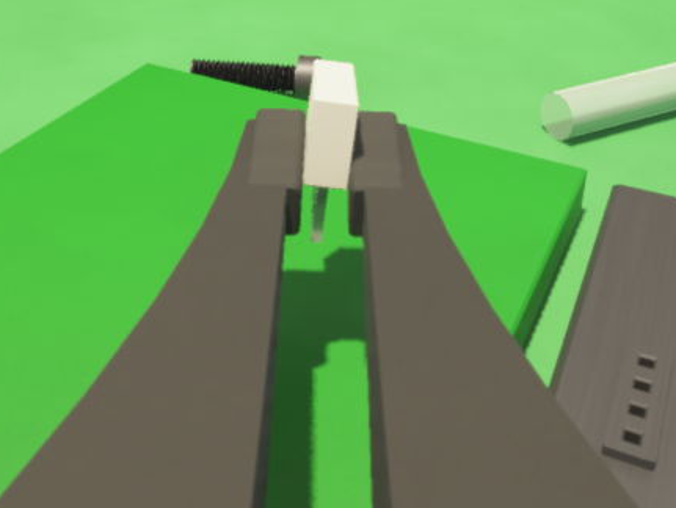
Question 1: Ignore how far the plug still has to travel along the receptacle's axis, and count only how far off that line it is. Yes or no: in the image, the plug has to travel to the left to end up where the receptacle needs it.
No

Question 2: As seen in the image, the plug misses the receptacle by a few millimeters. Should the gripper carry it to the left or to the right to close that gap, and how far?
To the right, 48 mm

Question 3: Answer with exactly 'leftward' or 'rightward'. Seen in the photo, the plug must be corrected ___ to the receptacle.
rightward

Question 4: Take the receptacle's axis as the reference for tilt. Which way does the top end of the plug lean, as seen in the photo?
Right

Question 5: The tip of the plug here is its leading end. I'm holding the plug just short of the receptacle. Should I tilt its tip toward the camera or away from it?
Away from the camera.

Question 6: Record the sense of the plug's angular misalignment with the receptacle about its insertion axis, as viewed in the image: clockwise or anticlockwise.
anticlockwise

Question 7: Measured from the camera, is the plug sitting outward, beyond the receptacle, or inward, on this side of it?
Outward
